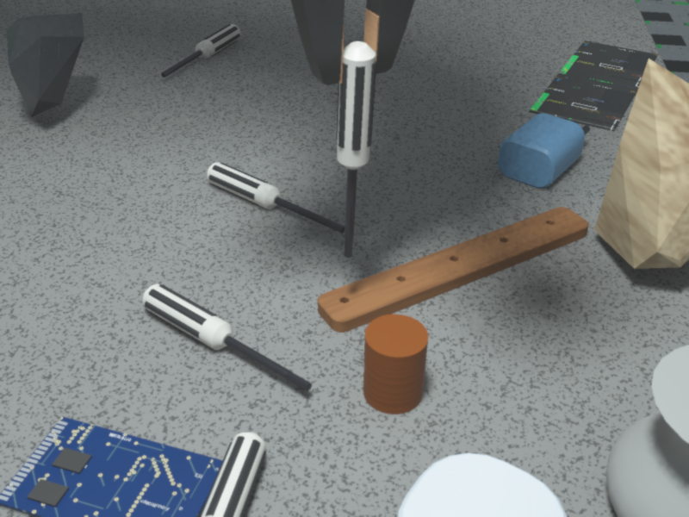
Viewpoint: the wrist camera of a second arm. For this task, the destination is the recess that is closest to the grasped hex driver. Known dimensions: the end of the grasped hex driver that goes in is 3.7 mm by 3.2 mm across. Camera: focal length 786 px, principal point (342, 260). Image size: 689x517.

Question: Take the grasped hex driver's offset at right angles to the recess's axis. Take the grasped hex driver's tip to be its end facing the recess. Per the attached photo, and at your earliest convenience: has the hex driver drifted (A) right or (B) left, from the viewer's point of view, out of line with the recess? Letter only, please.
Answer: A
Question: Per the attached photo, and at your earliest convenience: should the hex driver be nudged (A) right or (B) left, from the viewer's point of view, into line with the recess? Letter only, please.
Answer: B
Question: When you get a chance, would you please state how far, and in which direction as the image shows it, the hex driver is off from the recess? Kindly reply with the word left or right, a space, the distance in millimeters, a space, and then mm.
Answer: right 1 mm
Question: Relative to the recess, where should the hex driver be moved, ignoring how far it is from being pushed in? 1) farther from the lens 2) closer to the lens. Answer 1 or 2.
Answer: 1
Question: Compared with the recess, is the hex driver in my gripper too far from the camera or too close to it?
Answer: It's too close to the camera.
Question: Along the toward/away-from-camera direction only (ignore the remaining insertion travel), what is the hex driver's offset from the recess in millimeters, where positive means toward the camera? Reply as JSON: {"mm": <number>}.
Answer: {"mm": 2}
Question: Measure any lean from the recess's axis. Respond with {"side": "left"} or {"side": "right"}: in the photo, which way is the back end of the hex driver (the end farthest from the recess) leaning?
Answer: {"side": "right"}
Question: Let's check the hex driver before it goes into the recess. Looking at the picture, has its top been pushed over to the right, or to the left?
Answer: Right
